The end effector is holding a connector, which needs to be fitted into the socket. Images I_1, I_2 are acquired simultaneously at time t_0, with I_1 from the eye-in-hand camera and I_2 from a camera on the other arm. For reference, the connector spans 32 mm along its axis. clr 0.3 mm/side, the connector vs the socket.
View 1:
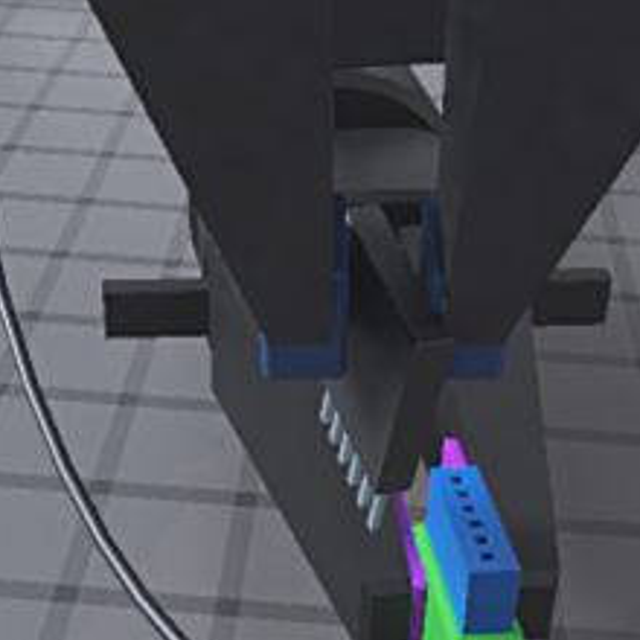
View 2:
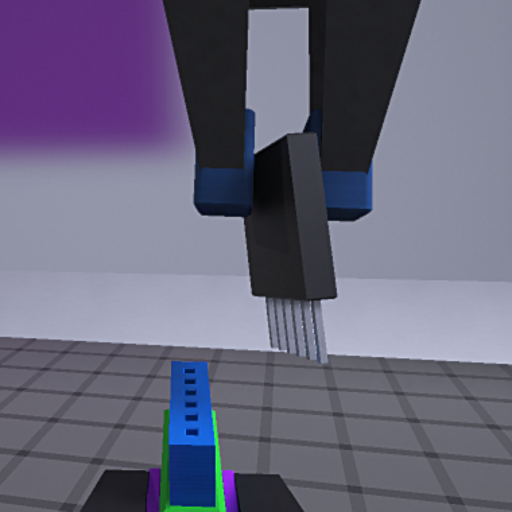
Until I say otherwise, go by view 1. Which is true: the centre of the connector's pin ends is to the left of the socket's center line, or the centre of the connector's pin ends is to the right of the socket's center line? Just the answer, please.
Left
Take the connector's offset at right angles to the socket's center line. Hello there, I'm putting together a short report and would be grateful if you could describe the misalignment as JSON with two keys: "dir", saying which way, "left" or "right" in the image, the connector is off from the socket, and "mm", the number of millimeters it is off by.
{"dir": "left", "mm": 15.9}
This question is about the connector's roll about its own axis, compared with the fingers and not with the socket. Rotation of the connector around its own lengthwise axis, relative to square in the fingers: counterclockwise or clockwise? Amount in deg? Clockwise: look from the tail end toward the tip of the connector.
Counterclockwise, 19°
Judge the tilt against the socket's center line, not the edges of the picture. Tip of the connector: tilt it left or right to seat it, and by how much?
Right by 8°
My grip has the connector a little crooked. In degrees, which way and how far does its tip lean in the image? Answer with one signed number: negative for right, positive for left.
8°
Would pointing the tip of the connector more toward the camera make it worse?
No
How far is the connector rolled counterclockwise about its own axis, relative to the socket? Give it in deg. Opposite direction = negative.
14
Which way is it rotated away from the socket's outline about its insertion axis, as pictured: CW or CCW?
CCW
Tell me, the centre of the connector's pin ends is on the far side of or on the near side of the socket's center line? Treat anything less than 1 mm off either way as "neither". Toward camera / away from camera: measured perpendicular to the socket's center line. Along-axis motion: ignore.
Near side
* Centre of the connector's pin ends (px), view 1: (348, 471)
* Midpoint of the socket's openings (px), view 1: (472, 515)
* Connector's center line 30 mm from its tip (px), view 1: (391, 286)
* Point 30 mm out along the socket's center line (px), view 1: (494, 298)
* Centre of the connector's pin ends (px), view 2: (296, 354)
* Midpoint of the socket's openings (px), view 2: (190, 397)
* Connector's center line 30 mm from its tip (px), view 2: (274, 162)
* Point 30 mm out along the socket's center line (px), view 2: (188, 212)
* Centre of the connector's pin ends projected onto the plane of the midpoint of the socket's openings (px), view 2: (295, 399)
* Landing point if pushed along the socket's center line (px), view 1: (346, 521)
